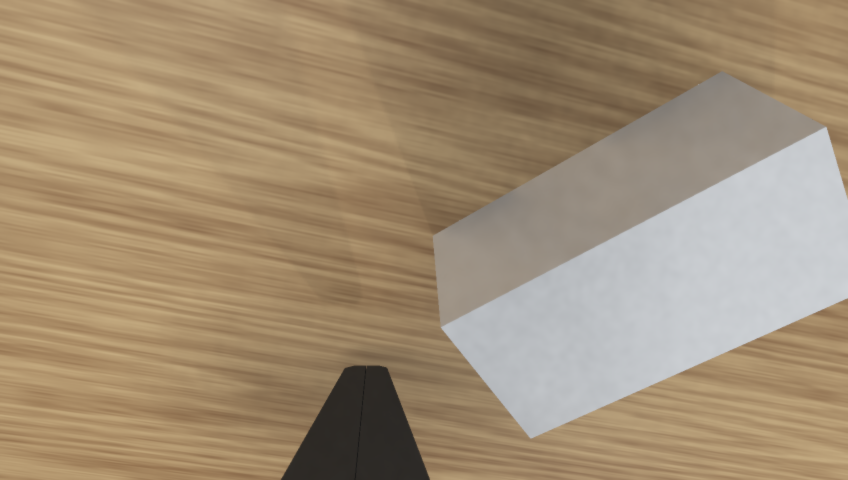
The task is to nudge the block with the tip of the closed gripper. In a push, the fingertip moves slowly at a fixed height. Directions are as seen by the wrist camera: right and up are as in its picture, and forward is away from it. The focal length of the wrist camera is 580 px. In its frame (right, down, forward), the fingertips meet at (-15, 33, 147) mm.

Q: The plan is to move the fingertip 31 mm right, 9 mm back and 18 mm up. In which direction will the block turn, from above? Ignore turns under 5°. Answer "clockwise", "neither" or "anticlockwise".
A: neither

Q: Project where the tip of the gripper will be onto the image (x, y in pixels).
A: (494, 303)
